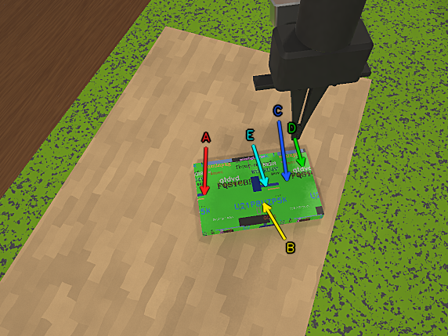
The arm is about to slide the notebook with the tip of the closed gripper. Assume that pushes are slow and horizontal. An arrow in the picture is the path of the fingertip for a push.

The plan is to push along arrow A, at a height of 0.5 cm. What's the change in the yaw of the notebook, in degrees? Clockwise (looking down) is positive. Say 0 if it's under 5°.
-22

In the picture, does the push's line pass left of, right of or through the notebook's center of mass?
Left of it

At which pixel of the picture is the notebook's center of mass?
[256, 190]

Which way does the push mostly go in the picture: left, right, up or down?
down

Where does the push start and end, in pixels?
From [205, 148] to [204, 193]
